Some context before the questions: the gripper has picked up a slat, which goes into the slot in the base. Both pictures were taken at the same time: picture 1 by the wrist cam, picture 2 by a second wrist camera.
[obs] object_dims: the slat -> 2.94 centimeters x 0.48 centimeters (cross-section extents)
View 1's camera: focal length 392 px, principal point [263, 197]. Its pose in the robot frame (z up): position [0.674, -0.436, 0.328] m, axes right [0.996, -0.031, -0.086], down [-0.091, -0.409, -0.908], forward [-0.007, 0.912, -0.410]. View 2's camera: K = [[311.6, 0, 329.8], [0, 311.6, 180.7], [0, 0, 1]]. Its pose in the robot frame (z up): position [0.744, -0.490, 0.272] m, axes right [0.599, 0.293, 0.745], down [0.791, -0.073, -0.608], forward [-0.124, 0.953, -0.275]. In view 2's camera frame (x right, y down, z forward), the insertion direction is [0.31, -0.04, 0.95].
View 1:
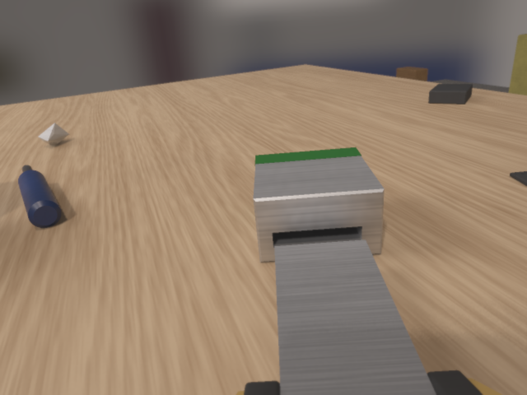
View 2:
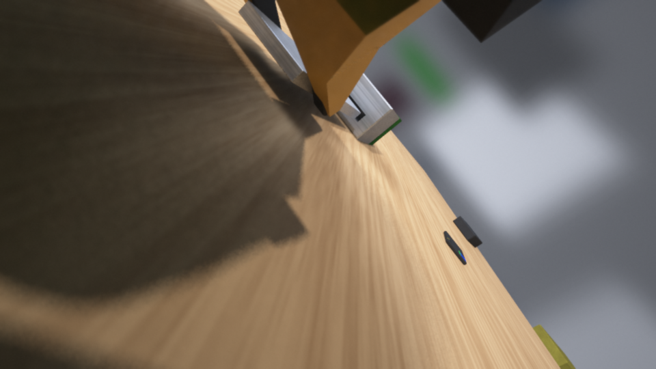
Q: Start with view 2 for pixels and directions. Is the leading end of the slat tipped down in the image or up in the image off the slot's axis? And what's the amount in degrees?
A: 0.0 degrees
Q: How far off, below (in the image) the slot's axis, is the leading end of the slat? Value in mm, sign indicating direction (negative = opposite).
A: 0.2
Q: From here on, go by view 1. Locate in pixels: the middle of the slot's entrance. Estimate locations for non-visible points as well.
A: [317, 237]
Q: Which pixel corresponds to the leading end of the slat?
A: [319, 249]
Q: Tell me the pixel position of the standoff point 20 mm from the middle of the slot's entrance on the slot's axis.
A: [325, 271]
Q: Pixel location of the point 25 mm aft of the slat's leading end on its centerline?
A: [331, 298]
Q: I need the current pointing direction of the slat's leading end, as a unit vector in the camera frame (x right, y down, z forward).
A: [0.00, -0.41, 0.91]
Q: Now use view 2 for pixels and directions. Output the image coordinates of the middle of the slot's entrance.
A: [344, 97]
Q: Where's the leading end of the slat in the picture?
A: [340, 95]
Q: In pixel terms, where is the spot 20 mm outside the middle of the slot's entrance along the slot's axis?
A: [334, 89]
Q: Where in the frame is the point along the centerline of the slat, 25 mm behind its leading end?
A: [325, 83]
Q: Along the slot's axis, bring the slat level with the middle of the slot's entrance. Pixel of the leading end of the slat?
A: [344, 98]
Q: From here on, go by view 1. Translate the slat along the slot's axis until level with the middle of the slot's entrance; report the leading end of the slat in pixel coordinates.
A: [317, 237]
